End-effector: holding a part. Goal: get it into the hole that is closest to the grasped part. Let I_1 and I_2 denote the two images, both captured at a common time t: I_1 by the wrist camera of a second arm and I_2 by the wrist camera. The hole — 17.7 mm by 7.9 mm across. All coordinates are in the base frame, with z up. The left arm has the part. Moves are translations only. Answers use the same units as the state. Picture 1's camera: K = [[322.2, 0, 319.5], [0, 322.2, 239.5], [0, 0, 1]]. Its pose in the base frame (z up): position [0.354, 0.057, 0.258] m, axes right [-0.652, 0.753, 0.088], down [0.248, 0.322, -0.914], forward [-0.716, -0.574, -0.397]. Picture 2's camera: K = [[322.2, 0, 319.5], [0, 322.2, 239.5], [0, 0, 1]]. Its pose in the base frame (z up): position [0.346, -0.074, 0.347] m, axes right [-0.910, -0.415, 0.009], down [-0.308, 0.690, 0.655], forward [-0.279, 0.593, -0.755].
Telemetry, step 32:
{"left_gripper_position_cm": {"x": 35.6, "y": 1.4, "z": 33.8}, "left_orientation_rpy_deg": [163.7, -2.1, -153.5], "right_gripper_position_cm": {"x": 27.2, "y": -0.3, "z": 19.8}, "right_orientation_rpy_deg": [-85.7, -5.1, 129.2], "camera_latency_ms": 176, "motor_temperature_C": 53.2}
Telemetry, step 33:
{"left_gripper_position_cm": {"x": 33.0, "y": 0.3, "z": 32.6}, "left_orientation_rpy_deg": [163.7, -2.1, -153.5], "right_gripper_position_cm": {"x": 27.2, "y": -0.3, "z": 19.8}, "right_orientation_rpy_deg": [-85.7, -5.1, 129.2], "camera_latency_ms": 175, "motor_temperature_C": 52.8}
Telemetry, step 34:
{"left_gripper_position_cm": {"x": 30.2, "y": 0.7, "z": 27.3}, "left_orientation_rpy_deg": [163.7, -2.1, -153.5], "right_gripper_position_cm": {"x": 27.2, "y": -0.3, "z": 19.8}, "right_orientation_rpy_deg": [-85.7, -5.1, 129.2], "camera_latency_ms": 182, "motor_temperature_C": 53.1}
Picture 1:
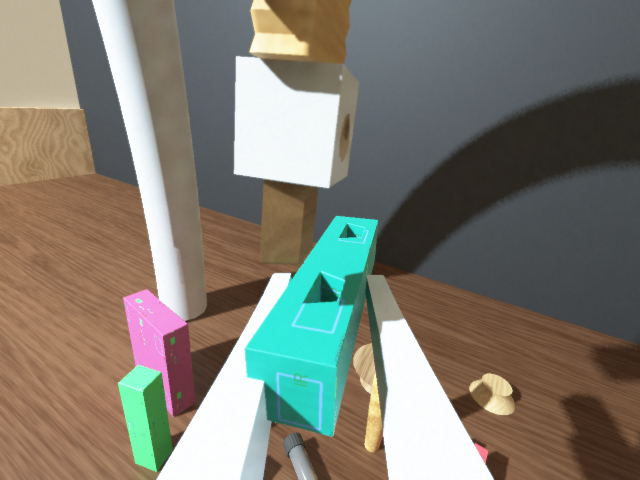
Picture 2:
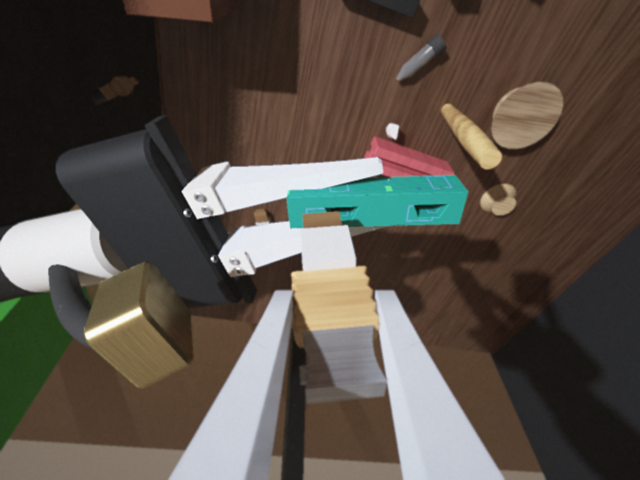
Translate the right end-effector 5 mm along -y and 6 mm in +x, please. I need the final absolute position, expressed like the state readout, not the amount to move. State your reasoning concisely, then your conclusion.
Now at {"x": 27.2, "y": -0.3, "z": 19.8}
Move by {"x": 0.6, "y": -0.5, "z": 0.0}
x: 27.2 + 0.6 = 27.8
y: -0.3 - 0.5 = -0.8
z: 19.8 + 0.0 = 19.8
Answer: {"x": 27.8, "y": -0.8, "z": 19.8}
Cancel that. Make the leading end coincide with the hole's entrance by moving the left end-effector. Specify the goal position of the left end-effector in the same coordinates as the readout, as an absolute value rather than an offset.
{"x": 28.9, "y": 0.9, "z": 25.9}
